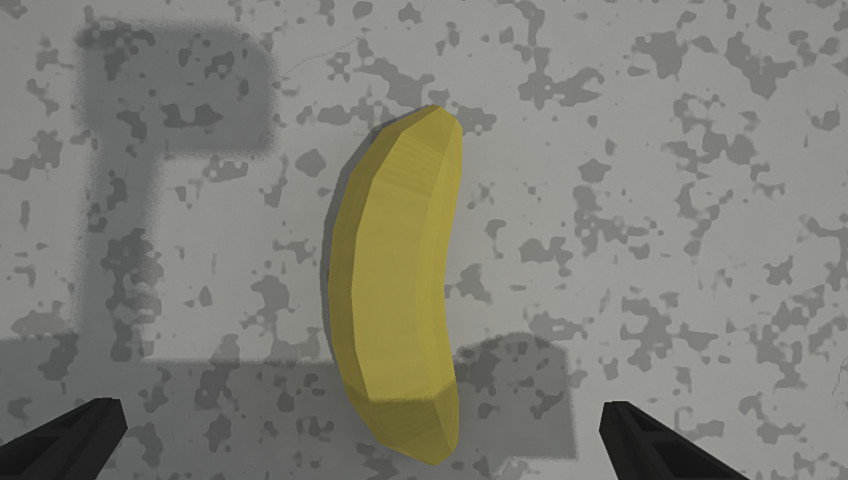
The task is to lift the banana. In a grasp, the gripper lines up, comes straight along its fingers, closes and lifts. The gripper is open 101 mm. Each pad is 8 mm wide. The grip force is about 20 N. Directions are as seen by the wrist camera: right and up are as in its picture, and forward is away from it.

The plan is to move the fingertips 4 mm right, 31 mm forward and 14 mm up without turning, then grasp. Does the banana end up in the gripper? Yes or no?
Yes

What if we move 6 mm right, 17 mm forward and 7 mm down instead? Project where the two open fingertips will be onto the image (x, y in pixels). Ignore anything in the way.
[186, 418] and [603, 421]

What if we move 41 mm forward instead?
[201, 368] and [555, 371]

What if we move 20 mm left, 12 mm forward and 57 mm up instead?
[67, 151] and [501, 157]

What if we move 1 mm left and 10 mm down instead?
[118, 460] and [593, 462]

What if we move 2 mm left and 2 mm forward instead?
[117, 410] and [587, 413]

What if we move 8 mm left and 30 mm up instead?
[85, 272] and [561, 277]

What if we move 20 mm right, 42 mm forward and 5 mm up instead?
[273, 348] and [624, 351]
